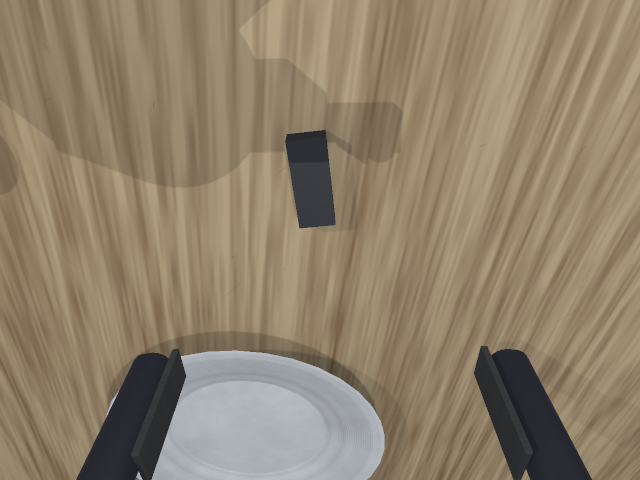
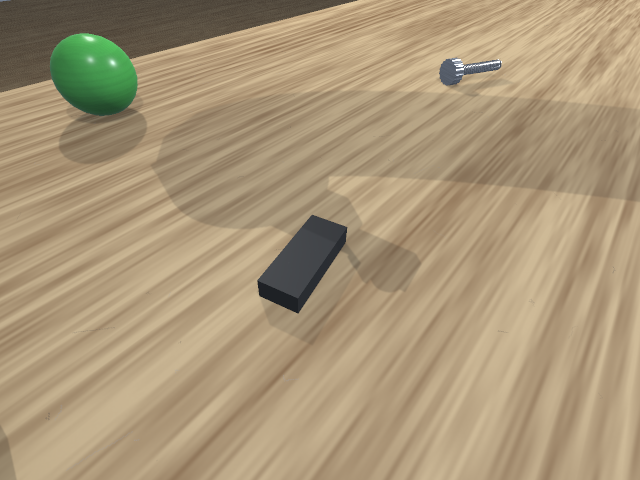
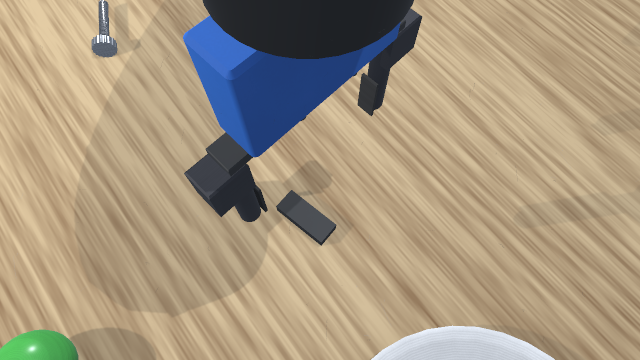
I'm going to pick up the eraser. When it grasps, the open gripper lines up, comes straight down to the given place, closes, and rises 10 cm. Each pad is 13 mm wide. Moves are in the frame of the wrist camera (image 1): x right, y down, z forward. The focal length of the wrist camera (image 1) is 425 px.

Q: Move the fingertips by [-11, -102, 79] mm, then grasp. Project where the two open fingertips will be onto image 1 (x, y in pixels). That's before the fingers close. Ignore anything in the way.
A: [211, 112] and [396, 108]

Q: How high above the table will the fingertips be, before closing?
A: 6 mm

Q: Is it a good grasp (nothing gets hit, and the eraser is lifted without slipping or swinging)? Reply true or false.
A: false
